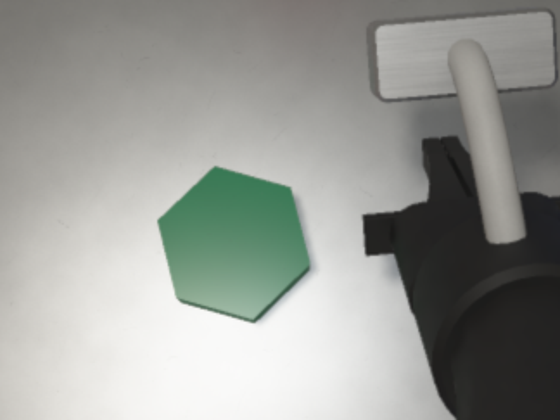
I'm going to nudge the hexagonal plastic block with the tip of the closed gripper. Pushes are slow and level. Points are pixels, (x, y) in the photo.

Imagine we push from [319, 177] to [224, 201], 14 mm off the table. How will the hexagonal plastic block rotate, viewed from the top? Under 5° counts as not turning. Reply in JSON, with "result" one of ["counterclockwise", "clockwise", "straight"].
{"result": "counterclockwise"}
